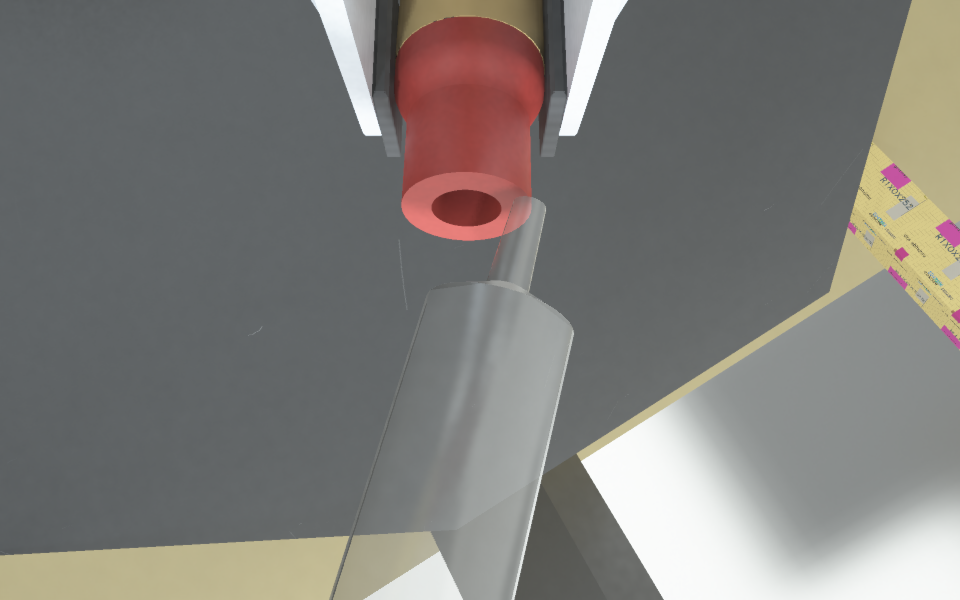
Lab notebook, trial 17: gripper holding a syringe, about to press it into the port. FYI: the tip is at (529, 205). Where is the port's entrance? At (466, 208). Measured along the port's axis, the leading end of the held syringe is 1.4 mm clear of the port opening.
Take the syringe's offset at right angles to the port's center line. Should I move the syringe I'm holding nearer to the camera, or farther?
I should move it farther.
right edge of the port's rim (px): (501, 208)
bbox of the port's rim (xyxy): [431, 189, 501, 226]
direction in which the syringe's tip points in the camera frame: [0.26, -0.88, 0.39]
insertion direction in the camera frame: [0.01, -0.91, 0.41]
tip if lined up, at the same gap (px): (466, 220)
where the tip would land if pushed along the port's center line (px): (529, 193)
